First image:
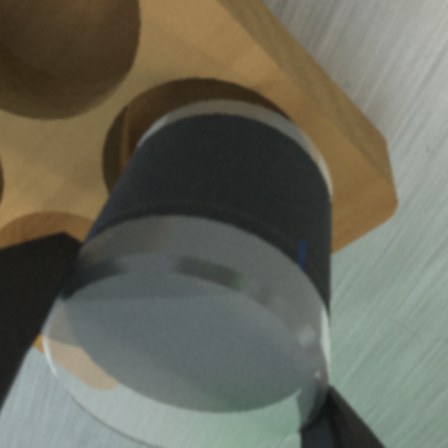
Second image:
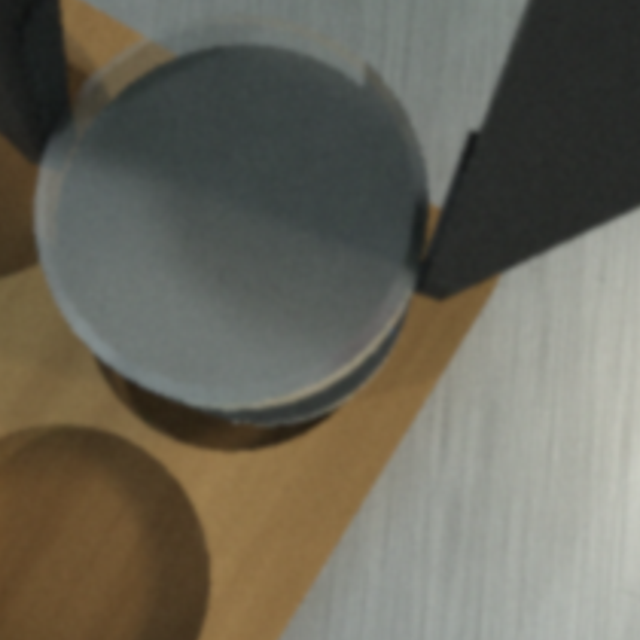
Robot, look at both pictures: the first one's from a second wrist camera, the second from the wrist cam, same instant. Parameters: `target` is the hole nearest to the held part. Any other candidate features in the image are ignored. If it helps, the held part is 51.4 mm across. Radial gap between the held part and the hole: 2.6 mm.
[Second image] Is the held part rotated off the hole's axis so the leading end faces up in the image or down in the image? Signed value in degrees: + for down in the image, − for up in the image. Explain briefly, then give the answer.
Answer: Leading end at [267, 284]
50 mm back along its center line: [236, 221]
If it were straight, that would be at [244, 216]
The difference has a component of 5.1 px down in the image
At about 7.16 px/mm, that's 5.1 / 7.16 = 0.7 mm
Its tail end leans asin(0.7 / 50) = 1° that way, so its leading end points up in the image
=> -1
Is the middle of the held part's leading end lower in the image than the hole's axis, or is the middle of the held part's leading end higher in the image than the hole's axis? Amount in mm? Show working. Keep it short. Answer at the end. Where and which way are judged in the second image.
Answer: Leading end at [267, 284], hole at [233, 300]
Gap along the axis ≈ 5.0 mm
Pushed straight in, it lands at [269, 289]
Its miss has a component of 10.5 px up in the image
Scale that way ≈ 5.29 px/mm
Offset = 10.5 / 5.29 = 2.0 mm
=> 2.0 mm higher
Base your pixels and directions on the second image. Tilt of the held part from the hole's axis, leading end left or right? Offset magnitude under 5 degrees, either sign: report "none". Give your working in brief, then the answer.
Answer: Leading end at [267, 284]
50 mm back along its center line: [236, 221]
If it were straight, that would be at [244, 216]
The difference has a component of 8.4 px left
At about 7.29 px/mm, that's 8.4 / 7.29 = 1.2 mm
Its tail end leans asin(1.2 / 50) = 1° that way, so its leading end points right
=> none
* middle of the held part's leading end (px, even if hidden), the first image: [229, 190]
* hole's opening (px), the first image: [205, 179]
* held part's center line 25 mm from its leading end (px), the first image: [212, 250]
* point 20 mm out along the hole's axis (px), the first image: [192, 223]
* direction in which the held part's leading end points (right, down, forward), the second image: [0.11, 0.10, 0.99]
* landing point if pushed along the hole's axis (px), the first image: [231, 179]
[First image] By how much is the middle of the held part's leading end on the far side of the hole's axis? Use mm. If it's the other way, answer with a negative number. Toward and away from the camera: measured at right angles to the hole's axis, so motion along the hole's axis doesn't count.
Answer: -2.0
